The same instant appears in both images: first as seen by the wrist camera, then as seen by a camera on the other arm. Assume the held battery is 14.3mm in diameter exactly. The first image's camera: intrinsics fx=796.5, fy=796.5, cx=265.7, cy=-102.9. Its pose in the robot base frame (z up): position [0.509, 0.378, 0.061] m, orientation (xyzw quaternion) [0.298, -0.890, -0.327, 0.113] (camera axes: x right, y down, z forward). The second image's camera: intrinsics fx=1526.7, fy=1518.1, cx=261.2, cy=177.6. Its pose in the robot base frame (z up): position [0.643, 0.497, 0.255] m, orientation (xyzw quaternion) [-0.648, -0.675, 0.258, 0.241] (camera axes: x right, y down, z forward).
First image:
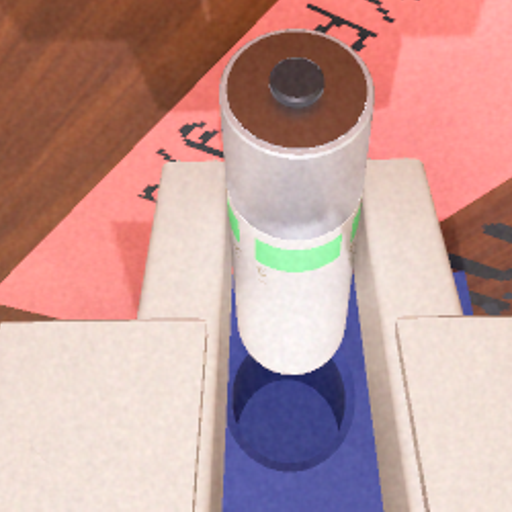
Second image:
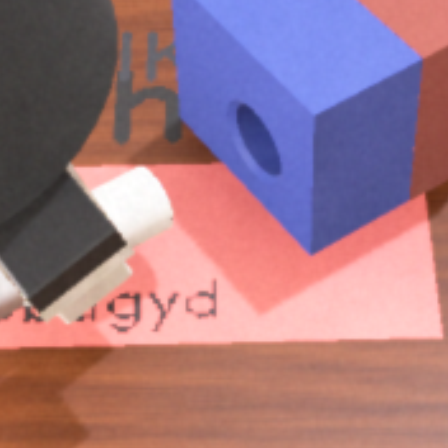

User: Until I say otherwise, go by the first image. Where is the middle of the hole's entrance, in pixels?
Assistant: x=288, y=392
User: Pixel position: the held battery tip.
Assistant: x=291, y=316
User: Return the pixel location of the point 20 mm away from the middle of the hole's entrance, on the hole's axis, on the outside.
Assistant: x=289, y=339
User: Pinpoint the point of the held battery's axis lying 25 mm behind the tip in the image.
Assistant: x=293, y=222
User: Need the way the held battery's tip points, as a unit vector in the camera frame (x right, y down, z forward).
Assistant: [0.01, 0.76, 0.65]
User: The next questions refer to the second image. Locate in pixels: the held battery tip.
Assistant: x=156, y=197
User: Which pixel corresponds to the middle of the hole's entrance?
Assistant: x=254, y=142
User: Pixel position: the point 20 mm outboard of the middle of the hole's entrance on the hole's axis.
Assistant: x=174, y=184
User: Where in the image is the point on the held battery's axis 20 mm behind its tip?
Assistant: x=72, y=240
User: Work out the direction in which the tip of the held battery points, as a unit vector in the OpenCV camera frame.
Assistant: [0.82, -0.44, 0.38]
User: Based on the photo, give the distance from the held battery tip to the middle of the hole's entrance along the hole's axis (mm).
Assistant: 24.5
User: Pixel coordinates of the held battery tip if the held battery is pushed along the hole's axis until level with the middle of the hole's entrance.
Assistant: x=253, y=146
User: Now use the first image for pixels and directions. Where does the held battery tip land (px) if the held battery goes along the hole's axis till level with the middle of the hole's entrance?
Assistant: x=289, y=383
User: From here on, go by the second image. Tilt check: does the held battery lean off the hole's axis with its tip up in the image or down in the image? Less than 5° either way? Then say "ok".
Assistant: ok
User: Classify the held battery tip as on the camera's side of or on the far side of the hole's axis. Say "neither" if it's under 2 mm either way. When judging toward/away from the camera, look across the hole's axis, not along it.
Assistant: neither
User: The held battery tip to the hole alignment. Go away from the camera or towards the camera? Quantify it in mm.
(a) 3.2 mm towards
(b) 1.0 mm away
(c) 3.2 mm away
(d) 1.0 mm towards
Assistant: d
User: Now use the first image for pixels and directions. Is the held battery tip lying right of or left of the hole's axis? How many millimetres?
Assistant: 0.1 mm right
